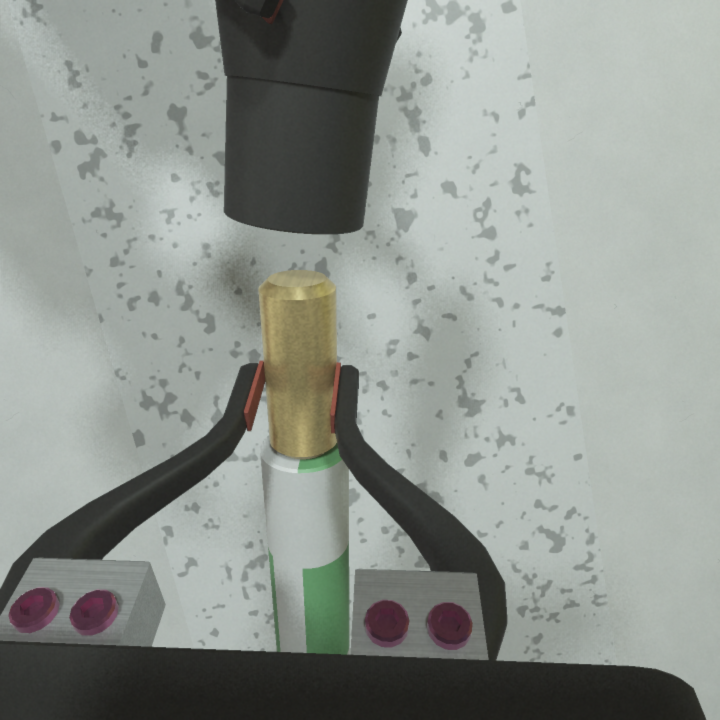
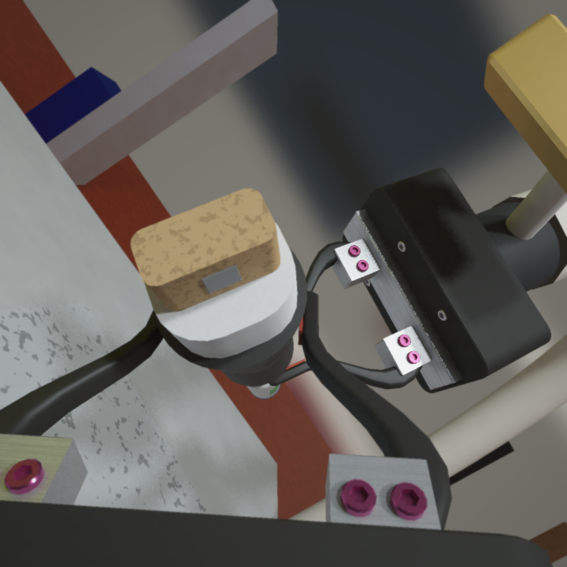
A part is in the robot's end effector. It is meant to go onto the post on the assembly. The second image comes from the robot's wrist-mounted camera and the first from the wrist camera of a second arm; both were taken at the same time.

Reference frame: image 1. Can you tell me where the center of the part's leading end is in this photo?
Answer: x=294, y=218
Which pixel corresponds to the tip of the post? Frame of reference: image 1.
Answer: x=297, y=278
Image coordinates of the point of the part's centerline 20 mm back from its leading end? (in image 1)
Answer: x=302, y=108
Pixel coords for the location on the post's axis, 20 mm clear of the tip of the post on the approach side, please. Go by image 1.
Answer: x=292, y=177
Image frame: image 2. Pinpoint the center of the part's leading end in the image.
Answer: x=254, y=346
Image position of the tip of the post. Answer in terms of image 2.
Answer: x=255, y=351
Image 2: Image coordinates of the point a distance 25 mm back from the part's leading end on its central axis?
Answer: x=244, y=325
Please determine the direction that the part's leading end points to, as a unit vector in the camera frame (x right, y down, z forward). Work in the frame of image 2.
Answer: [0.05, 0.38, 0.92]
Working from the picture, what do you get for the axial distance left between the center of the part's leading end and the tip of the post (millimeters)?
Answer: 12
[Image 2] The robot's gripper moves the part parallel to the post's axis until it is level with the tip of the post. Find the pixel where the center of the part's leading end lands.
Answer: x=255, y=351
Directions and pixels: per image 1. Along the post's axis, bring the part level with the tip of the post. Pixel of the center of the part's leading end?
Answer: x=297, y=278
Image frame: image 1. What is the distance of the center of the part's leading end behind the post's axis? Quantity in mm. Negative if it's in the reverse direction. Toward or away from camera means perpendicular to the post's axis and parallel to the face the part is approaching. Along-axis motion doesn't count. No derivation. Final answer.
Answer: 0
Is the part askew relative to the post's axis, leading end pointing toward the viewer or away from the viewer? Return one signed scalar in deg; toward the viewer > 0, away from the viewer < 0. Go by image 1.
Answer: 0
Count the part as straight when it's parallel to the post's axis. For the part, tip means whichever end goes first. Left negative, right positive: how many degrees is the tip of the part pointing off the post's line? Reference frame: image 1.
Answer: -7°
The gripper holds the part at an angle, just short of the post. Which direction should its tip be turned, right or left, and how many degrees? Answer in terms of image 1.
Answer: Right, 7 degrees
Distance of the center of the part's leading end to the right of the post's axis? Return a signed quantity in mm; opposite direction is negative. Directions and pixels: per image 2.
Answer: 0
